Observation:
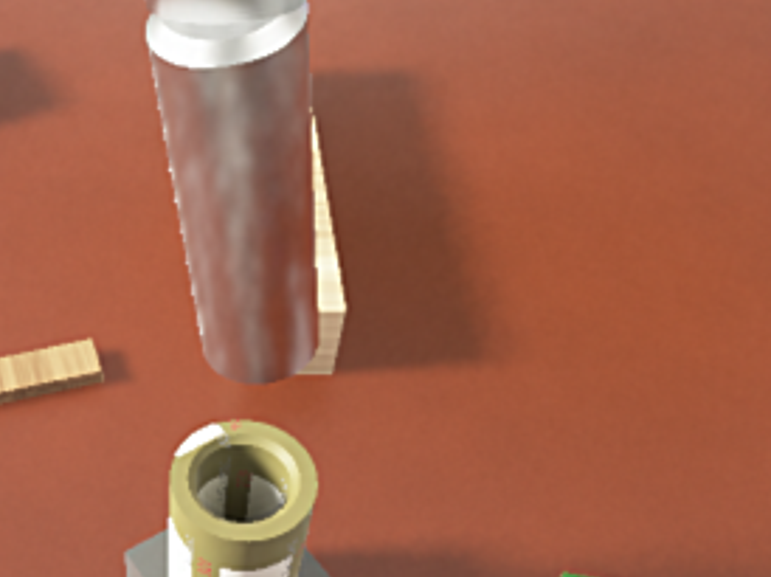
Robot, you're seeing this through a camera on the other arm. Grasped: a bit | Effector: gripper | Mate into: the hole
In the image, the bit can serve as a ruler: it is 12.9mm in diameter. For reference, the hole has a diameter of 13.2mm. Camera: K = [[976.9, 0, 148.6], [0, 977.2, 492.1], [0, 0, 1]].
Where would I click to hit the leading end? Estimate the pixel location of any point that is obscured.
[261, 347]

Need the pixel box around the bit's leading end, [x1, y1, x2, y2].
[215, 313, 308, 383]

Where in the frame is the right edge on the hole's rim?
[292, 483]

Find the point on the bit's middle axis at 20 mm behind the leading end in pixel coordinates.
[246, 205]

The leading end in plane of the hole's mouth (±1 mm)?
no

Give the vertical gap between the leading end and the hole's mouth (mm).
27.1

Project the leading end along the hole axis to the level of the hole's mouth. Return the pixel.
[245, 485]

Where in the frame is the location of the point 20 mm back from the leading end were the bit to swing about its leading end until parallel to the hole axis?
[278, 203]
